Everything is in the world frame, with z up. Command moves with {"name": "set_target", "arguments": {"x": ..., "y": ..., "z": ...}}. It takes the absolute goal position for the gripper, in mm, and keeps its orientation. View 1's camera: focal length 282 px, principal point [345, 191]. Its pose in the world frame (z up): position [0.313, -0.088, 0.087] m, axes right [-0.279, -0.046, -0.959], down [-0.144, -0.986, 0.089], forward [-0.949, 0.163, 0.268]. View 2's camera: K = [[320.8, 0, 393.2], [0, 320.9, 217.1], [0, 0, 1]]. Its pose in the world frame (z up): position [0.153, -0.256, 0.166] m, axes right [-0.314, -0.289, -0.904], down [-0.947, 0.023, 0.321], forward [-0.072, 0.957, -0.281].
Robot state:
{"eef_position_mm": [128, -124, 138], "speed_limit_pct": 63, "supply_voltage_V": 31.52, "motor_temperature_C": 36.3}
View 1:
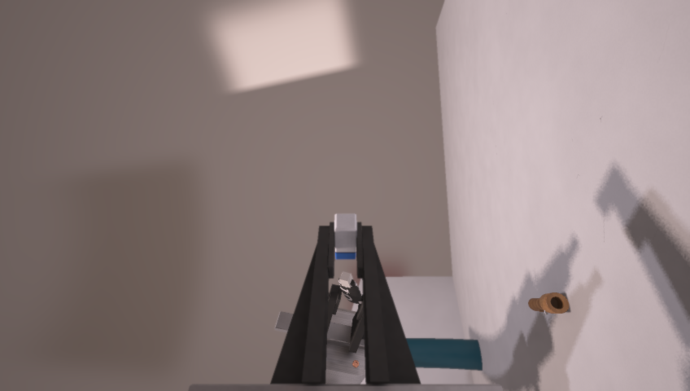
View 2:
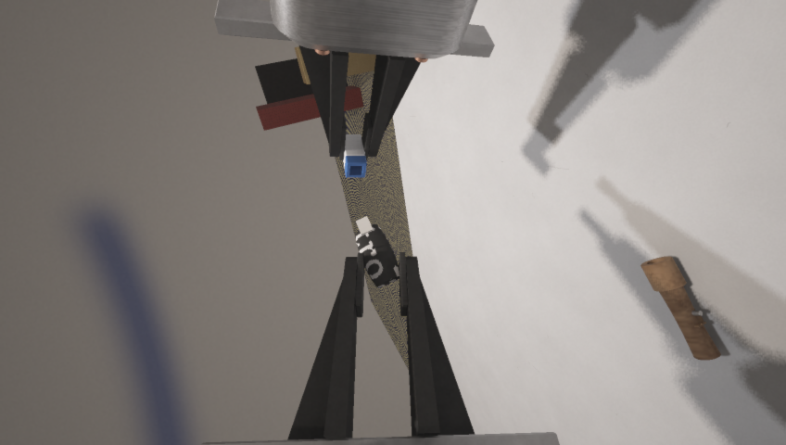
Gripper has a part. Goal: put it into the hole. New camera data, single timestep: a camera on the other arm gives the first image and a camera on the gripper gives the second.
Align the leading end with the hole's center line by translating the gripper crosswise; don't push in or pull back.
{"name": "set_target", "arguments": {"x": 130, "y": -127, "z": 137}}
